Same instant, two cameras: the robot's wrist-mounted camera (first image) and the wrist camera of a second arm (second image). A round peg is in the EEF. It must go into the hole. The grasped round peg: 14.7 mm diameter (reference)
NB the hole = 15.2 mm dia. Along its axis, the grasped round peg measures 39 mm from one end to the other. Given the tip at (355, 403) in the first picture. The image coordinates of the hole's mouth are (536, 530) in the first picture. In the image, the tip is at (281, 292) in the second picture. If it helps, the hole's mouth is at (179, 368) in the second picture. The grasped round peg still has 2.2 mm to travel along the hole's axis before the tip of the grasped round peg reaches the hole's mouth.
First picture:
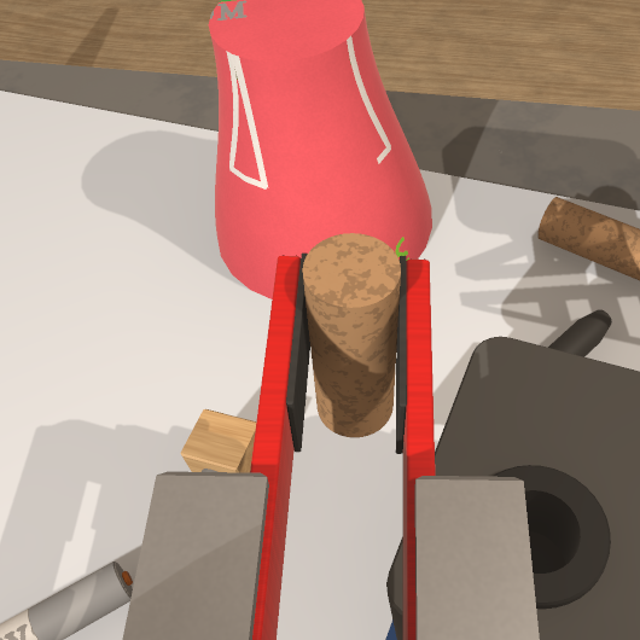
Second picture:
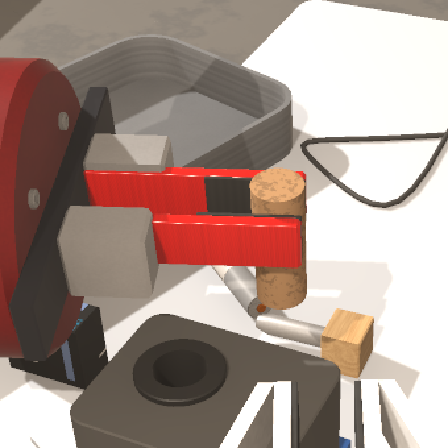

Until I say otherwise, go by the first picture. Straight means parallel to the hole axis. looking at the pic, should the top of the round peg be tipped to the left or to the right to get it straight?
left
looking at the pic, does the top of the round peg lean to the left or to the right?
right
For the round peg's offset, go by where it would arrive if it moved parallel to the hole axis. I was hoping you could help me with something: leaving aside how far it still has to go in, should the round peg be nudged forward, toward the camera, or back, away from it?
forward
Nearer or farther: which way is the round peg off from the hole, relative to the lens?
Farther
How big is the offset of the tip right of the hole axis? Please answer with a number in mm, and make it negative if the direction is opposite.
-32.5
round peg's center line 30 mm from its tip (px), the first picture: (352, 307)
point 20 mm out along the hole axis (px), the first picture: (548, 480)
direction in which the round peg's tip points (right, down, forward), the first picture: [-0.04, 0.58, 0.82]
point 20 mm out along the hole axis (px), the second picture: (173, 311)
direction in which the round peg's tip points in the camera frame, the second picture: [0.01, 0.70, 0.72]
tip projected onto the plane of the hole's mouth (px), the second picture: (282, 298)
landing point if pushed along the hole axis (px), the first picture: (356, 409)
